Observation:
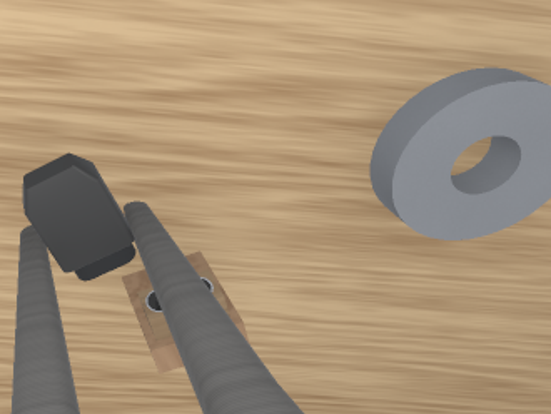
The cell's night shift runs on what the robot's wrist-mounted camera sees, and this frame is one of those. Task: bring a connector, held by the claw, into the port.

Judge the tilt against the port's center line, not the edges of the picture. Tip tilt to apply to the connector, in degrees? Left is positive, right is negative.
+9°
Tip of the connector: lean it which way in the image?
Left
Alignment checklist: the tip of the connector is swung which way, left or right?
right
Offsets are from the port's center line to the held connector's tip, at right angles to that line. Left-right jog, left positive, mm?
-15.6 mm
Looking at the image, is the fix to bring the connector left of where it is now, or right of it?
The fix is to bring it right.
